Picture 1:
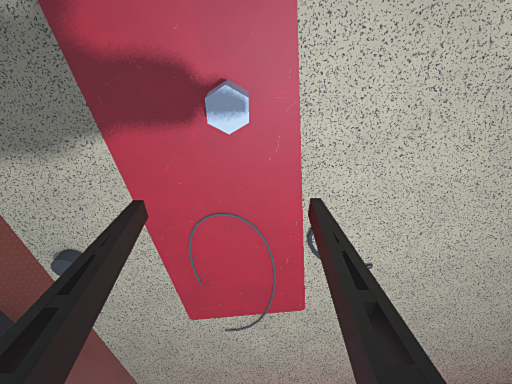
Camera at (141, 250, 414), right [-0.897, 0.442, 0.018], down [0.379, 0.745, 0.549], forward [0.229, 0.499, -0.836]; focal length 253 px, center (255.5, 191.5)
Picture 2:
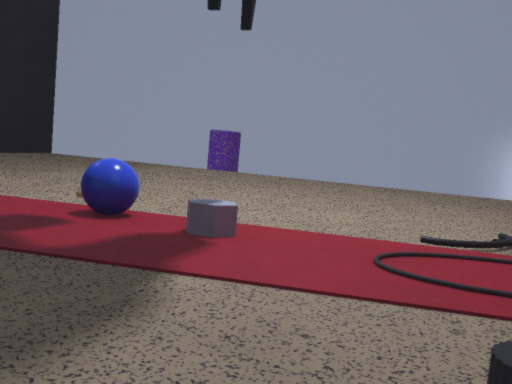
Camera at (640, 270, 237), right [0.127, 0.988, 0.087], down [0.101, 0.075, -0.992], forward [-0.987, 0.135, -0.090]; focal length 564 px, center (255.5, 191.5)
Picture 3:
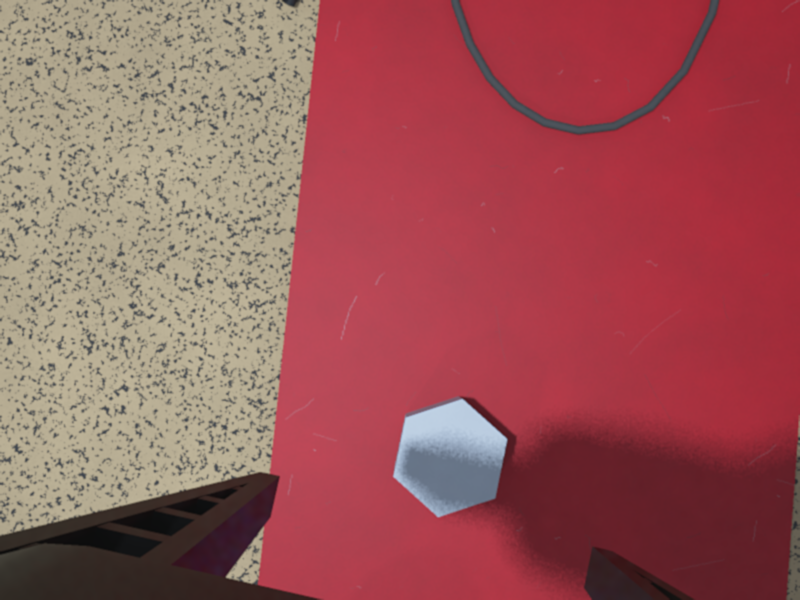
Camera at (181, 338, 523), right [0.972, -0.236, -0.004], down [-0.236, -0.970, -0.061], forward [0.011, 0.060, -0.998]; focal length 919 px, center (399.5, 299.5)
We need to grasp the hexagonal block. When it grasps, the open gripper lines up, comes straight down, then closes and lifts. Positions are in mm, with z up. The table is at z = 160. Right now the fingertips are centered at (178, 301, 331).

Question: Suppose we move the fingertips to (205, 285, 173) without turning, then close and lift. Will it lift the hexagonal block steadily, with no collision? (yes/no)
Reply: no

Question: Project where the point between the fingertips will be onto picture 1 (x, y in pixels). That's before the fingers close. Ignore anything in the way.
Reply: (205, 103)

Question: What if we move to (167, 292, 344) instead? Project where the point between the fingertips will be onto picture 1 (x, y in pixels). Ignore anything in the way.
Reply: (240, 200)

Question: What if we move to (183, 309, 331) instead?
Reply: (226, 225)
